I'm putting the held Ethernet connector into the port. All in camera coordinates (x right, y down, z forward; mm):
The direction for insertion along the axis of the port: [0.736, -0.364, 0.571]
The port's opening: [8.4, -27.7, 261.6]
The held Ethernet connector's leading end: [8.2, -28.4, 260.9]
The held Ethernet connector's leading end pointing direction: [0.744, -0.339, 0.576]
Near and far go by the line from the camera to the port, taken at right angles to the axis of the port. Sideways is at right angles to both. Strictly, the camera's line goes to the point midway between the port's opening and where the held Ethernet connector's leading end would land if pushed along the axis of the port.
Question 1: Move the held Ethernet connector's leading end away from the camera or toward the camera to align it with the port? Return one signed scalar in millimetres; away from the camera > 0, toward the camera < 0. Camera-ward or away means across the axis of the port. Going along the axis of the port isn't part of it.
+0.5
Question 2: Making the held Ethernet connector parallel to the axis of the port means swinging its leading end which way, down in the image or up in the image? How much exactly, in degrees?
1.5 degrees up
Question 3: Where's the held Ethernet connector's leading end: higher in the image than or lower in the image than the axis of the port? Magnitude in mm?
0.8 mm higher
